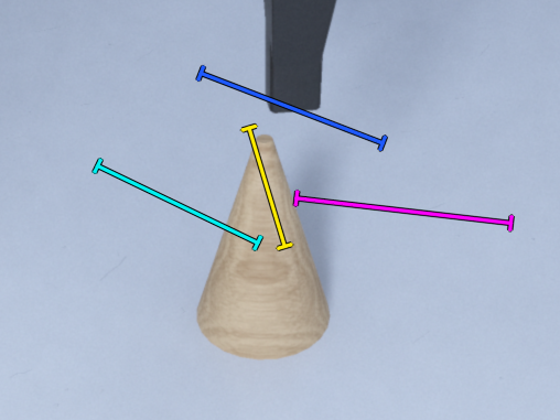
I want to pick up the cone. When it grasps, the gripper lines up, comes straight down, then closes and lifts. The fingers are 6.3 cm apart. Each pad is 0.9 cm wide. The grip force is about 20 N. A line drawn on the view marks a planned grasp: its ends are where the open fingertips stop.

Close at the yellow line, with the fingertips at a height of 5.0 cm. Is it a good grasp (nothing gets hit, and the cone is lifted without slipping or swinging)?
Yes.
